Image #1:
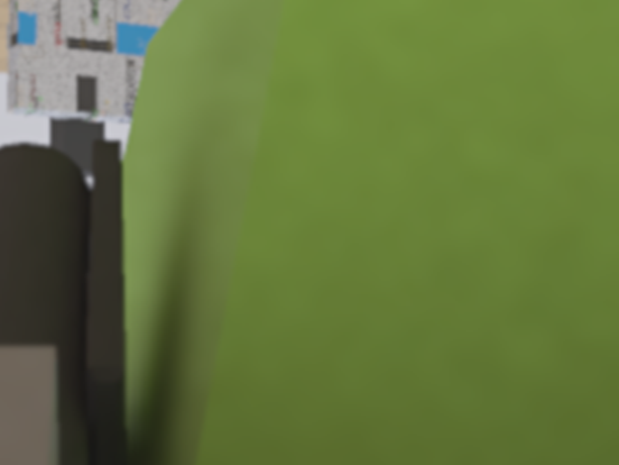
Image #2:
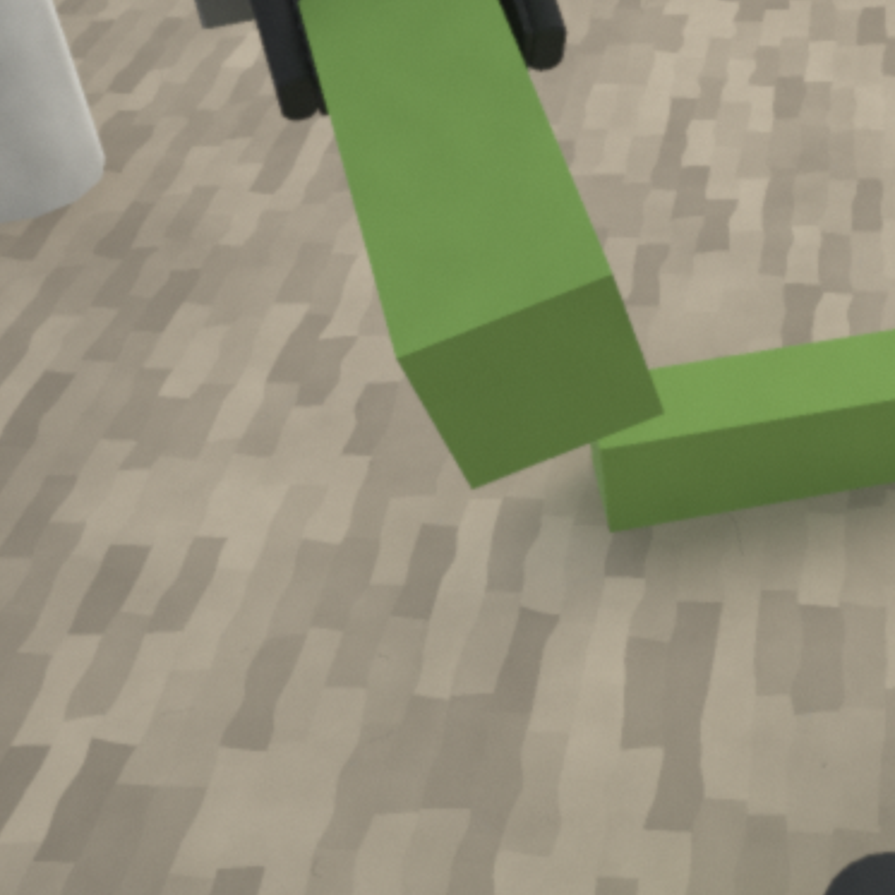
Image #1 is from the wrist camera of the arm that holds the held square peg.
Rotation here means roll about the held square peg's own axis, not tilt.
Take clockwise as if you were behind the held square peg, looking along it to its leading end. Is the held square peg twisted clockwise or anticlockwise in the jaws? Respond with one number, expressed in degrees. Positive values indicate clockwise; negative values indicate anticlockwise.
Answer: 13
